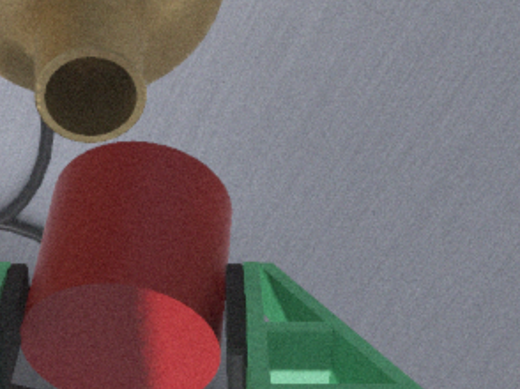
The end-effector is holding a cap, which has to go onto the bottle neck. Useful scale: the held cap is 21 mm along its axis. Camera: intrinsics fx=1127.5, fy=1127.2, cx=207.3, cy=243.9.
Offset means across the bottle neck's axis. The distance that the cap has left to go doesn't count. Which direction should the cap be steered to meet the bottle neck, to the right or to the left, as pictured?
It should be steered to the left.
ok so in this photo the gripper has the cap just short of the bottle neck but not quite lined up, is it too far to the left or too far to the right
too far to the right
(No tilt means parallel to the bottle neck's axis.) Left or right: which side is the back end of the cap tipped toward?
Left
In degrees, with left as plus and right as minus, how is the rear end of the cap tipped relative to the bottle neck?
+11°
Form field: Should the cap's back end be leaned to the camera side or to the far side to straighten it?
The back end should be leaned 8° to the camera side.
